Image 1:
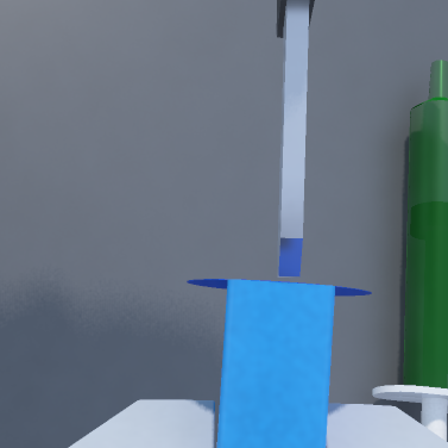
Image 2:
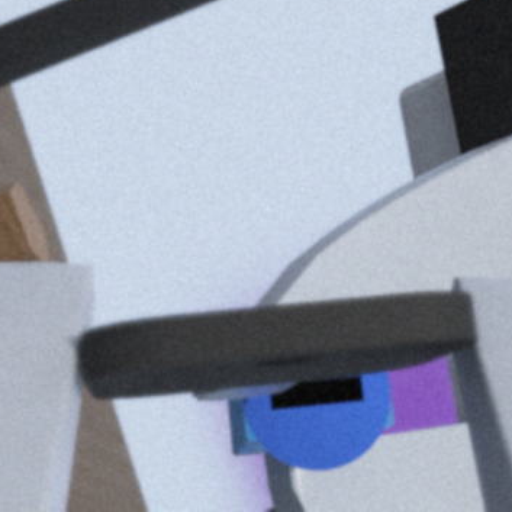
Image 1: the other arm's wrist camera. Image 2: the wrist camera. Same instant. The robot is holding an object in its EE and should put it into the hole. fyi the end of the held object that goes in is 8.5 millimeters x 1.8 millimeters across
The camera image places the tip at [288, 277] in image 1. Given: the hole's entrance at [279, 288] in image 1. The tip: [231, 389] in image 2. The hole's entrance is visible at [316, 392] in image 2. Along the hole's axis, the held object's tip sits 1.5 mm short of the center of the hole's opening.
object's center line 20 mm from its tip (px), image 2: [250, 370]
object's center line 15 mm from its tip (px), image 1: [293, 104]
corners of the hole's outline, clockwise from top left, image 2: [268, 384], [361, 375], [364, 400], [271, 410]
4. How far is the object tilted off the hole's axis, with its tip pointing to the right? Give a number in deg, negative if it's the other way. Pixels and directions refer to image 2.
-1
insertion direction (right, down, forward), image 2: [-0.08, 0.30, 0.95]
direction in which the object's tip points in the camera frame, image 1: [-0.03, 1.00, -0.03]
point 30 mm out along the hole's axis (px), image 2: [365, 349]
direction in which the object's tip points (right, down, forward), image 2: [-0.11, 0.27, 0.96]
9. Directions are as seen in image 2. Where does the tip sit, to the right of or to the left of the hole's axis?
left
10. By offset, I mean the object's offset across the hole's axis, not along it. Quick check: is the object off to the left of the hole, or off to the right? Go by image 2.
It's off to the left.
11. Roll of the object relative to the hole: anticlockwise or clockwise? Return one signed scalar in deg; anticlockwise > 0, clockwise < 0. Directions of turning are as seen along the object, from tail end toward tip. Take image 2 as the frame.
0
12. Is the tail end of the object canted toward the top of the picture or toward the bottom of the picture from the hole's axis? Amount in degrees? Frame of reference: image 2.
2 degrees down
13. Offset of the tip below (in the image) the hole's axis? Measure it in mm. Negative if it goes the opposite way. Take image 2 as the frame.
0
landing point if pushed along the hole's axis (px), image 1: [287, 294]
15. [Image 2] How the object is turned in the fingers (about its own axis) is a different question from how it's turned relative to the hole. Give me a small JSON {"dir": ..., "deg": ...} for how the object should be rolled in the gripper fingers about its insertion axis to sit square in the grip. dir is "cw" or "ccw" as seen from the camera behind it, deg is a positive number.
{"dir": "cw", "deg": 8}
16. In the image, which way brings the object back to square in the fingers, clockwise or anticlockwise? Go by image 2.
clockwise
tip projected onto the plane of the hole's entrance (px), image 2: [231, 391]
